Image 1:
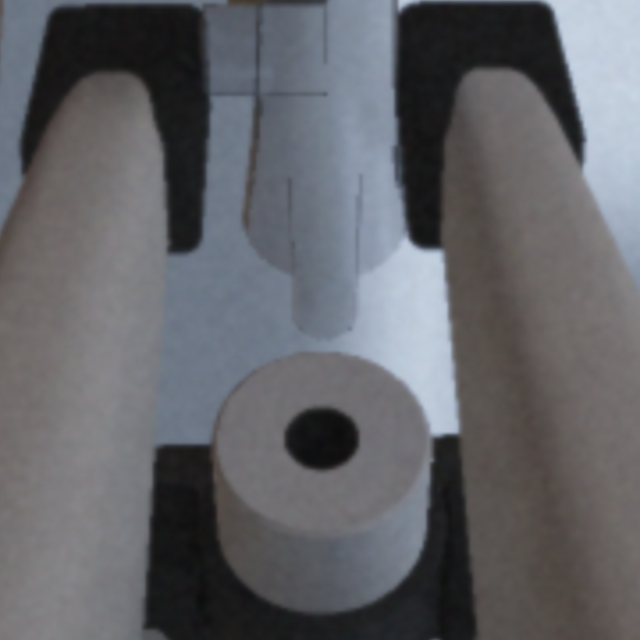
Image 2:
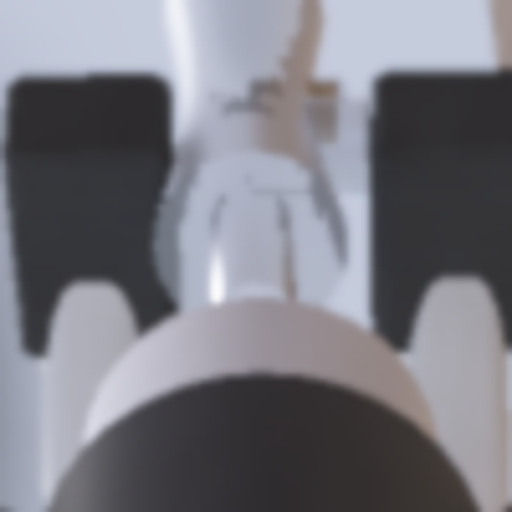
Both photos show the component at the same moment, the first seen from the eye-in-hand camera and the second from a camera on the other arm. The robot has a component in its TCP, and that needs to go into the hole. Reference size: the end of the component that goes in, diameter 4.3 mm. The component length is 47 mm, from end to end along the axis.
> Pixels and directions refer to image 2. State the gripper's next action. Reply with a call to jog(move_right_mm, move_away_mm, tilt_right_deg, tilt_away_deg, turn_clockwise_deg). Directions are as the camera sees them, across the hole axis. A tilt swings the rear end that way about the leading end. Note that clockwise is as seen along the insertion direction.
jog(0.2, 0.0, 0, 0, 0)
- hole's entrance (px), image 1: (321, 438)
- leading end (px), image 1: (324, 313)
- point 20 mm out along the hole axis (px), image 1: (321, 261)
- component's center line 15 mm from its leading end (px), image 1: (325, 160)
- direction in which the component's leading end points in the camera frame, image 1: [-0.02, 0.65, 0.76]
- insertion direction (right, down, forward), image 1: [-0.01, 0.65, 0.76]
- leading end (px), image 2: (254, 323)
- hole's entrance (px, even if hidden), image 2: (261, 458)
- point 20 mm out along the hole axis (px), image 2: (257, 278)
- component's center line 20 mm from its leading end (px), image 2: (249, 175)
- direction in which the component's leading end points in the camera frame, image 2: [0.05, 0.54, -0.84]
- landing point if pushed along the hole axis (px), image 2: (256, 459)
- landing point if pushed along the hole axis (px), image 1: (324, 438)
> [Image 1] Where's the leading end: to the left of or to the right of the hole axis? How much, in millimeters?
right, 0.2 mm
